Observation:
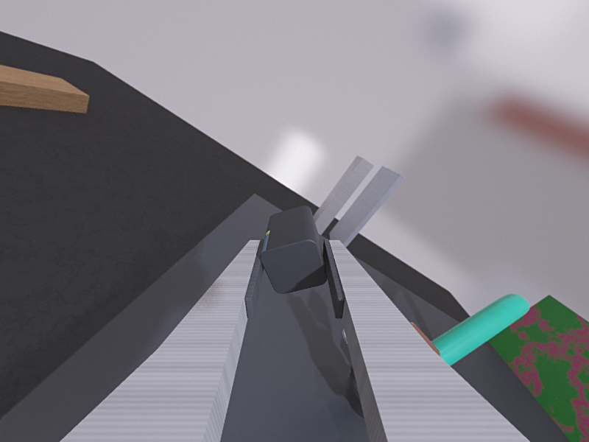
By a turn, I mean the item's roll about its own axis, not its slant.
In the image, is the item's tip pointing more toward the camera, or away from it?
away
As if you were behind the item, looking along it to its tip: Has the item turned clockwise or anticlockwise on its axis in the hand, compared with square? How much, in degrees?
17° anticlockwise
